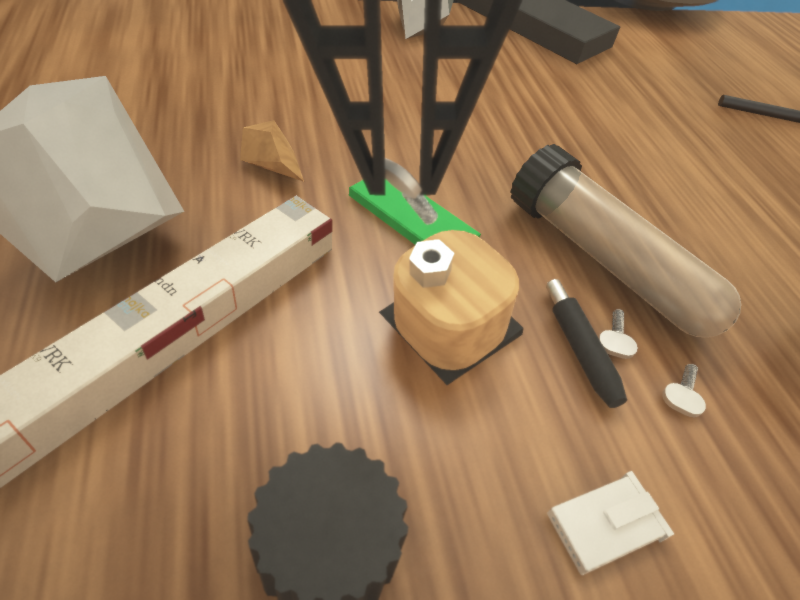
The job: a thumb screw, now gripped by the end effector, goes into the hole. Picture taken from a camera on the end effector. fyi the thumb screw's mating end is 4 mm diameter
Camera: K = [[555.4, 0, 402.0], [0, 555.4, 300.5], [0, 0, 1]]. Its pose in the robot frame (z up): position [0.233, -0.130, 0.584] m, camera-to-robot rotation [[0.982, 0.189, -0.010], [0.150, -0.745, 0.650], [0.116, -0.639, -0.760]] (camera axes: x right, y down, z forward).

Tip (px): (431, 218)
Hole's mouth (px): (431, 255)
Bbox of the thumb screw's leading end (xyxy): [424, 212, 438, 225]
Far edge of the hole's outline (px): (432, 249)
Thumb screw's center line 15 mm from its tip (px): (399, 178)
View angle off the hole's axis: 39.5°
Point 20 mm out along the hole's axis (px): (434, 207)
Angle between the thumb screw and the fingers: 31.2°
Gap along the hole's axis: 25 mm
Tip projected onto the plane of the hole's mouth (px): (427, 279)
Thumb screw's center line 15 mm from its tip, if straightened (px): (433, 172)

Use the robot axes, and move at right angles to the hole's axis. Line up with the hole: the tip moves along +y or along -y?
+y

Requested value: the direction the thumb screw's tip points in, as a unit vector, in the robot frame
[0.60, 0.14, -0.79]

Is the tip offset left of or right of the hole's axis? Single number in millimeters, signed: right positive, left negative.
-1

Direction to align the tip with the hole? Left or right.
Right

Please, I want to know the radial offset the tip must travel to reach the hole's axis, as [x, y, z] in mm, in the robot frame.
[0.0, 8.9, 1.0]

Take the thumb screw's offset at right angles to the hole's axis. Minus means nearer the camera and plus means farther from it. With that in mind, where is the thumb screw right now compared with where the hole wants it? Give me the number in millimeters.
-9 mm

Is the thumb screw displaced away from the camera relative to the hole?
No

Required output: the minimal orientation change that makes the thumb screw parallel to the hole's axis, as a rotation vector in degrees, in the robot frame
[-3, 31, 3]
